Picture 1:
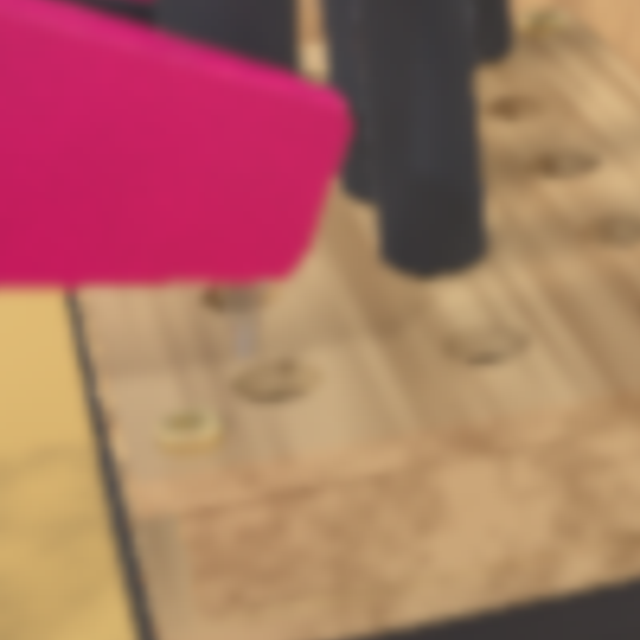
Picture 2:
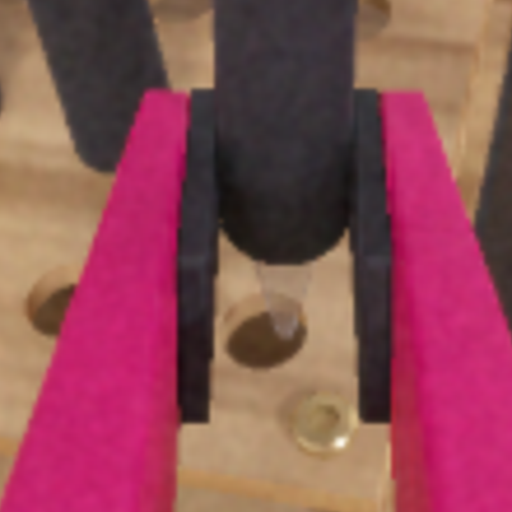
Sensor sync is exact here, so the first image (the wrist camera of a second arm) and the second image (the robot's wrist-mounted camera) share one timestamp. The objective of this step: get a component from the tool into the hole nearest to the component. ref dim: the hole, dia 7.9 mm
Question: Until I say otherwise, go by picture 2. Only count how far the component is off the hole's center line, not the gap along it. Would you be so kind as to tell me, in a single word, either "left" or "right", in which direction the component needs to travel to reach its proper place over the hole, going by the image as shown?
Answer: left
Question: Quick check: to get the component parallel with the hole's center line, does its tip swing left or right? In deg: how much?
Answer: 8° right
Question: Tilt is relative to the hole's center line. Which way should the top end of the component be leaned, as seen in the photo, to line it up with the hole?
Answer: Left
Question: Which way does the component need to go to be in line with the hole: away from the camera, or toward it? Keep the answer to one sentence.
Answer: It needs to go away from the camera.
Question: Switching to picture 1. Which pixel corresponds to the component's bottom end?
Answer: (246, 353)
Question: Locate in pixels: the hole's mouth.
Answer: (277, 381)
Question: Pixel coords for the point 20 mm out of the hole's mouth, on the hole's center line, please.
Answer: (247, 162)
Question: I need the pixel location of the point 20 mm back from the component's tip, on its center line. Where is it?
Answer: (235, 134)
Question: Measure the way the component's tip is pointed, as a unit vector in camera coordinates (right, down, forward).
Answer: [-0.06, 0.80, 0.60]
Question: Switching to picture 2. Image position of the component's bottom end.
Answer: (284, 331)
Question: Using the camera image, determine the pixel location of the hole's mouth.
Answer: (263, 329)
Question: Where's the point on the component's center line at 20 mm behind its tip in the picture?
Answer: (284, 183)
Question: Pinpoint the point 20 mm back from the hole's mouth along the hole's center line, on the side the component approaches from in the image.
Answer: (231, 195)
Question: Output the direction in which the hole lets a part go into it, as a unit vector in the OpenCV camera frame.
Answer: [0.13, 0.74, 0.66]
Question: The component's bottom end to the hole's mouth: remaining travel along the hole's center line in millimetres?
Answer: 4.7 mm
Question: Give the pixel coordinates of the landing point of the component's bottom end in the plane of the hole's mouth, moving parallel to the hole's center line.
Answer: (291, 360)
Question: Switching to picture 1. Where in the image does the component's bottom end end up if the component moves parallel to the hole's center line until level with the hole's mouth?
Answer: (253, 402)
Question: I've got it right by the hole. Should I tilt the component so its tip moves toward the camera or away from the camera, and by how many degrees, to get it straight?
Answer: Tip toward the camera, 6°
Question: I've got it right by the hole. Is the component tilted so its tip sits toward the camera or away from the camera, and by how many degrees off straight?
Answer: Tip away from the camera, 6°
